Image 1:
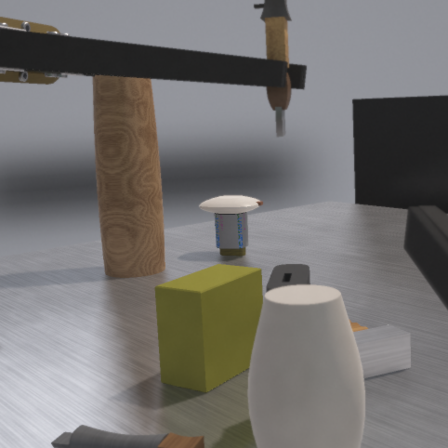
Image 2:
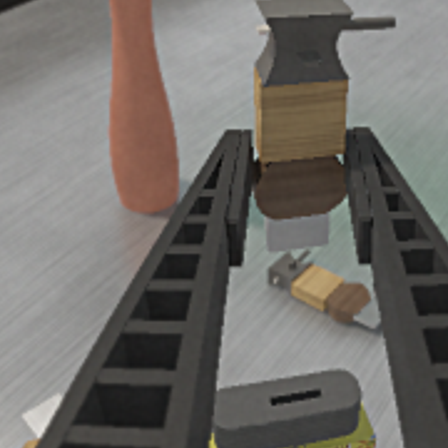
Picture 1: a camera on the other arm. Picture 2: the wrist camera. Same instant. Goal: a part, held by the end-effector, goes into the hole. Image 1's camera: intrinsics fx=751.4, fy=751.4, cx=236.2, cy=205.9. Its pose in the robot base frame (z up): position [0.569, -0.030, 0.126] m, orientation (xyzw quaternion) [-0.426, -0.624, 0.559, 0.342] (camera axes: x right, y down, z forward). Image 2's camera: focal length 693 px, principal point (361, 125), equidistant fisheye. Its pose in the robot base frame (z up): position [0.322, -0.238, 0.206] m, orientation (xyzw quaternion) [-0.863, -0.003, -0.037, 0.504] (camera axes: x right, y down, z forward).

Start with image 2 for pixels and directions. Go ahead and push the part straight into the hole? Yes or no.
Yes. It's lined up and straight, so slide it straight in.

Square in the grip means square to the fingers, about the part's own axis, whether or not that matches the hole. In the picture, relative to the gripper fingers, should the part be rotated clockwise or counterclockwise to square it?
It should be rotated clockwise.

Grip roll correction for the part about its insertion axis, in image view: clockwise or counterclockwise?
clockwise
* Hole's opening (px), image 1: (286, 277)
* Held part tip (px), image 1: (281, 135)
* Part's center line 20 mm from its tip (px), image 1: (278, 78)
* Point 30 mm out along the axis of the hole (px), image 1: (283, 195)
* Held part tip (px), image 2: (297, 245)
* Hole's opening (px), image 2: (295, 397)
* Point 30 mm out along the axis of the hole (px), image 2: (296, 317)
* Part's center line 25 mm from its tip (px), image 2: (299, 144)
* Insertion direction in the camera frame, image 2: [-0.07, 0.87, 0.49]
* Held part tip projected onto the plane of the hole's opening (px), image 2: (296, 397)
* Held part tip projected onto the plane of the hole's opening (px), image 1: (286, 277)
